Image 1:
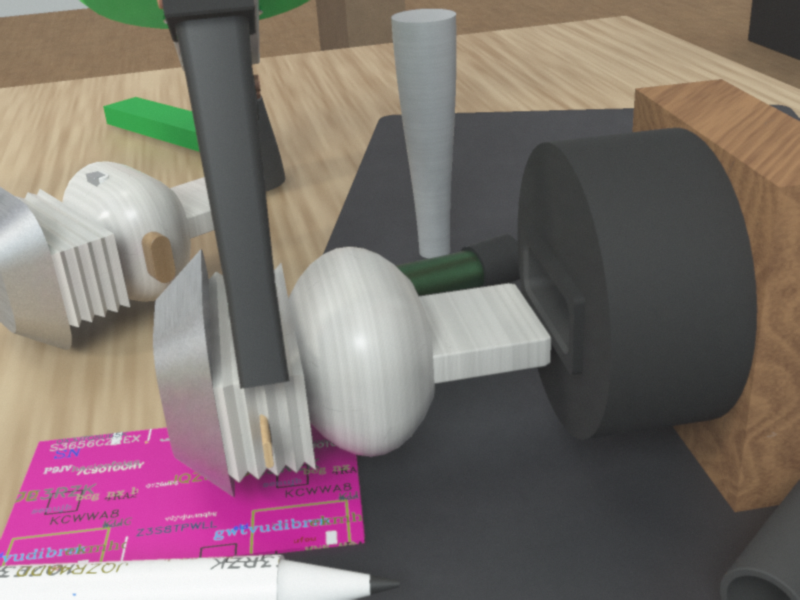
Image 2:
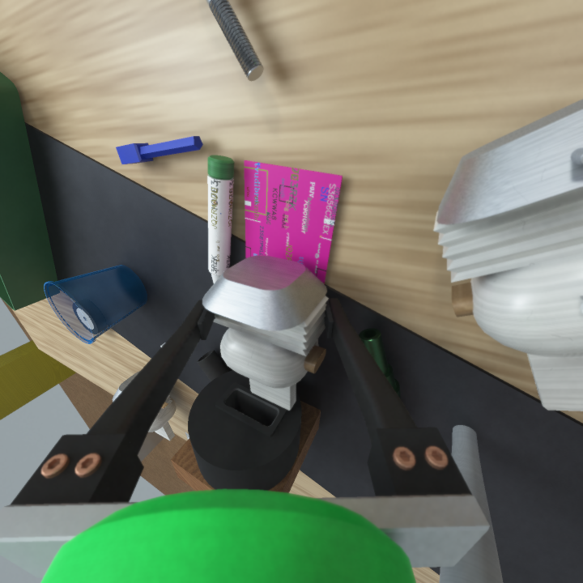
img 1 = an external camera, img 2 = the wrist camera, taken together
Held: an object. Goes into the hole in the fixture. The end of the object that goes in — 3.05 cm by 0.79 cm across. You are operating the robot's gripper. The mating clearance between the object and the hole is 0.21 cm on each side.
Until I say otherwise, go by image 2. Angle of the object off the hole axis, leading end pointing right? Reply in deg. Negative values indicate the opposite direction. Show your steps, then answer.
Leading end at (273, 396)
50 mm back along its center line: (269, 338)
If it were straight, that would be at (271, 339)
The difference has a component of 2.4 px left
At about 1.79 px/mm, that's 2.4 / 1.79 = 1.3 mm
Its tail end leans asin(1.3 / 50) = 1° that way, so its leading end points right
=> +1
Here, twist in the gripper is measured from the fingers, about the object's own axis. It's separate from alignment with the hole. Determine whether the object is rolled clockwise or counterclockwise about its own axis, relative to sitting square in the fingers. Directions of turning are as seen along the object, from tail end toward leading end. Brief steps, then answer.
Across its leading end, its midline runs from (254, 388) to (292, 406)
Square in the fingers, that would run from (251, 397) to (295, 396)
So it's rolled about 29° clockwise
=> clockwise
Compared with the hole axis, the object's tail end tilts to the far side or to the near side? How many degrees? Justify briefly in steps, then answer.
If it were straight, the object would be seen about 37° from end-on
It's seen about 38° from end-on
Its tail end leans 38 - 37 = 1° to the far side, so its leading end points to the near side
=> far side, 1 deg
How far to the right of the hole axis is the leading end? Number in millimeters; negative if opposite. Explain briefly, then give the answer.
Leading end at (273, 396), hole at (251, 406)
Gap along the axis ≈ 0.6 mm
Pushed straight in, it lands at (273, 397)
Its miss has a component of 22.5 px right
Scale that way ≈ 1.56 px/mm
Offset = 22.5 / 1.56 = 14.4 mm
=> +14.4
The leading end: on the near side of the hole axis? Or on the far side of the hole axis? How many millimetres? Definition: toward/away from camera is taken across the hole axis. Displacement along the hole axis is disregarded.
far side, 4.5 mm
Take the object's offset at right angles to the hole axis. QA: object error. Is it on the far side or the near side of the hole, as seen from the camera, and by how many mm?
Far side, 4.5 mm
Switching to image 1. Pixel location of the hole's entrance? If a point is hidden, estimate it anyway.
(544, 295)
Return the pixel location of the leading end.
(531, 322)
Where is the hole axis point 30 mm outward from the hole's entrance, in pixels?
(423, 312)
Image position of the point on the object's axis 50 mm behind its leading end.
(338, 351)
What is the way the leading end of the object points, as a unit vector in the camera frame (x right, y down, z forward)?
[0.98, -0.14, 0.14]
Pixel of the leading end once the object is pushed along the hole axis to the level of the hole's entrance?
(533, 321)
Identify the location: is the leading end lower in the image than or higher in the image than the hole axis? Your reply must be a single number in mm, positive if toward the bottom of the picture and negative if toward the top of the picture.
+6.0
